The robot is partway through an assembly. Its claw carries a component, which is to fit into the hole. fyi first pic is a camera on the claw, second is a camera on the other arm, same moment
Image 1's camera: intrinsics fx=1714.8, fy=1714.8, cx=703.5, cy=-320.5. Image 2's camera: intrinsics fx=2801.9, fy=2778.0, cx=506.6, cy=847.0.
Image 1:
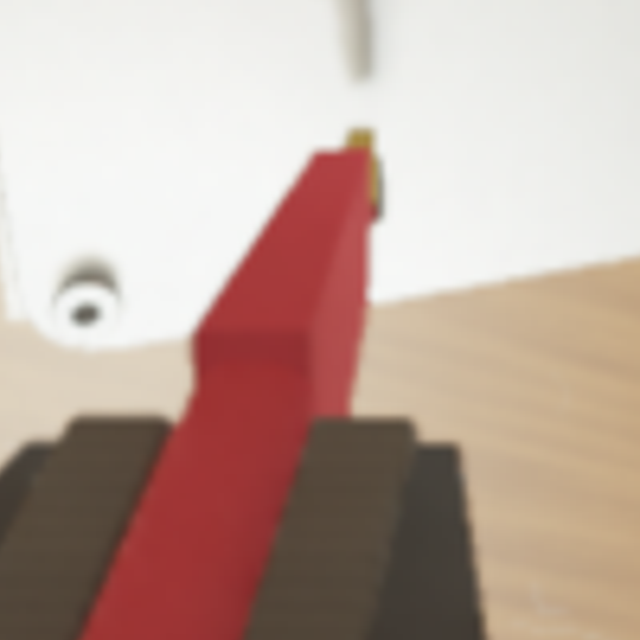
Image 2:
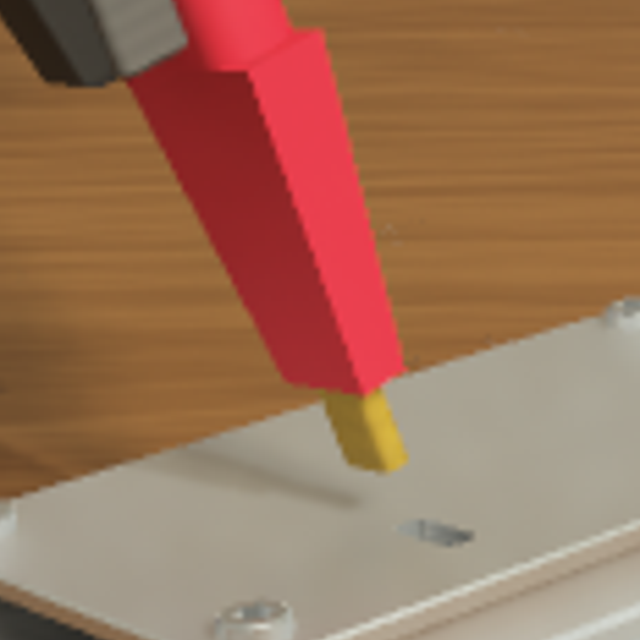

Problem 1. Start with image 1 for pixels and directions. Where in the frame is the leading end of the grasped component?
[363, 158]
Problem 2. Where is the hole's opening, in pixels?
[365, 190]
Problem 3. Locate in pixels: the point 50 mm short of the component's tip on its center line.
[199, 616]
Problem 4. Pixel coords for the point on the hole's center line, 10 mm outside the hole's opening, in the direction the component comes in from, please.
[376, 261]
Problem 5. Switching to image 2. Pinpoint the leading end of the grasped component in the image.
[377, 462]
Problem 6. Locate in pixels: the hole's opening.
[434, 532]
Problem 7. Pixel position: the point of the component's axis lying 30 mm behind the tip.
[250, 133]
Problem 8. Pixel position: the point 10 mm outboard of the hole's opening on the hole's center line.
[424, 418]
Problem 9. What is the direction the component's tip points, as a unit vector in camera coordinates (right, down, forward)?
[0.31, 0.80, 0.51]
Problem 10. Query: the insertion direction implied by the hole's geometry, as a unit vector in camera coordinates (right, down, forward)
[0.07, 0.90, 0.44]
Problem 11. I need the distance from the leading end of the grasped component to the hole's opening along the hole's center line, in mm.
4.9 mm
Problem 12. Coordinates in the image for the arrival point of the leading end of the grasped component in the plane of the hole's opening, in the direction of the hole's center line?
[382, 517]
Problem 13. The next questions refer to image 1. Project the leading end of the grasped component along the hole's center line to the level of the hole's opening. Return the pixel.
[358, 126]
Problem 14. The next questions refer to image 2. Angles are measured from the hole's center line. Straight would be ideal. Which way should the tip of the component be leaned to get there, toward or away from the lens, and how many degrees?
Toward the lens, 5.1°
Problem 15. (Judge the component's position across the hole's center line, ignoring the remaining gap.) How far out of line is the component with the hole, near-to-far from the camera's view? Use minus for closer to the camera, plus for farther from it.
+4.9 mm
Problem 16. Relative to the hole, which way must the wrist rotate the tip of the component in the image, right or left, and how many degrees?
Left, 14.7 degrees
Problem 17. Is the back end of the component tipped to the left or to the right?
left
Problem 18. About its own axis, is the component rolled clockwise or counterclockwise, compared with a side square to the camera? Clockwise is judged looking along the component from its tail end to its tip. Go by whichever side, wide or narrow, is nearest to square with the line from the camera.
Counterclockwise
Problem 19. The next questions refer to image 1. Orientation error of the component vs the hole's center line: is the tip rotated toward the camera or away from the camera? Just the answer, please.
Away
